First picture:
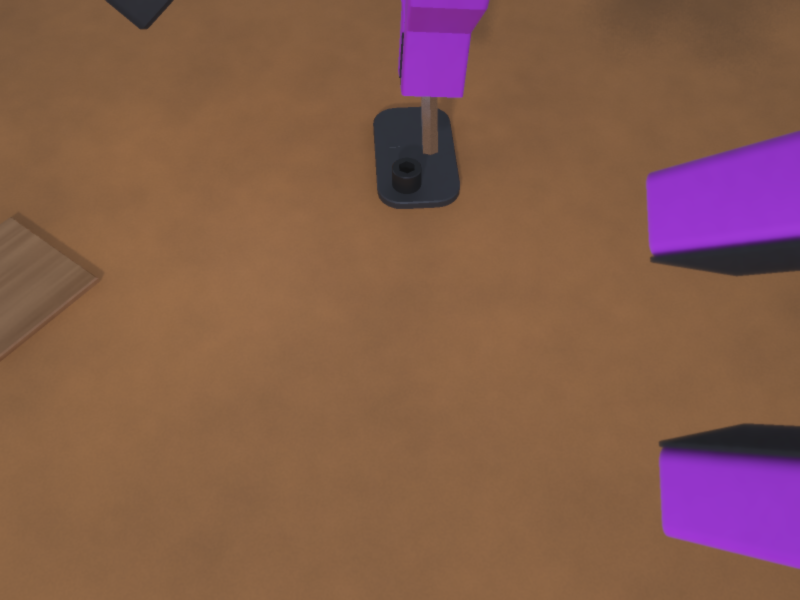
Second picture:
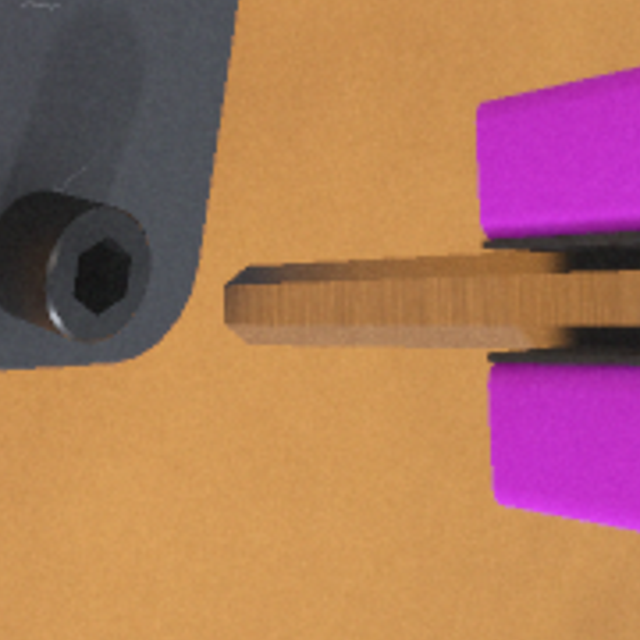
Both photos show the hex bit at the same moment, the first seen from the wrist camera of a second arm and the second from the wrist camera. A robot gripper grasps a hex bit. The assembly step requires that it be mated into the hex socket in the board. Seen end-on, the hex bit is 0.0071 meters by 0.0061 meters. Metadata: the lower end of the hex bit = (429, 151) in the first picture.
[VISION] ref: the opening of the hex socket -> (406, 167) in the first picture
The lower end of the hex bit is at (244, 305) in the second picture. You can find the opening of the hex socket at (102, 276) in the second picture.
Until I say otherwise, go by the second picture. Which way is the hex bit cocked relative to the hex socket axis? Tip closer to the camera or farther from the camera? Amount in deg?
4 degrees farther
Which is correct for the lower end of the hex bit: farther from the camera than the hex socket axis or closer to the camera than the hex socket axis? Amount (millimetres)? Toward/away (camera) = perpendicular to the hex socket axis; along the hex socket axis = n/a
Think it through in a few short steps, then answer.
The second picture: tip at (244, 305), hex socket at (102, 276)
The first picture: tip at (429, 151), hex socket at (406, 167)
Let g be the gap along the axis, d the offset away from the second picture's camera, and s the offset downward in the second picture
s ≈ -1.3 mm
In the second picture it looks 12.9 mm out along the axis: 0.69 g + 0.73 d + 0.01 s = 12.9
In the first picture it looks 9.5 mm across the axis (right is positive): 0.99 d - 0.14 s = 9.5
Solving: g = 8.8 mm, d = 9.4 mm
Answer: 9.4 mm farther
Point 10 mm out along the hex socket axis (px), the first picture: (406, 149)
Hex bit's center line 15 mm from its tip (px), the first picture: (429, 117)
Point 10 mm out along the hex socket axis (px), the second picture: (181, 300)
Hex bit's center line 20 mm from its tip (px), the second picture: (439, 301)
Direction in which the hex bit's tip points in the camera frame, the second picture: [-0.63, 0.07, 0.77]
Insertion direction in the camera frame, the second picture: [-0.64, -0.17, 0.75]
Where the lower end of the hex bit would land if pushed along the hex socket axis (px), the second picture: (175, 284)
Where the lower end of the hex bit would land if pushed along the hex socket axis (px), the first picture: (429, 167)
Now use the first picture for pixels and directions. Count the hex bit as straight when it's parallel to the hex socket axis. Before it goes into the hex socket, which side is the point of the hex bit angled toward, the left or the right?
It's angled toward the right.
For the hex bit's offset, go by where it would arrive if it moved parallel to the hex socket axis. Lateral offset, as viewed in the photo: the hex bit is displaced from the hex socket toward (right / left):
Right
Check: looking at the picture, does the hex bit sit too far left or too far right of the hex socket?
Too far right
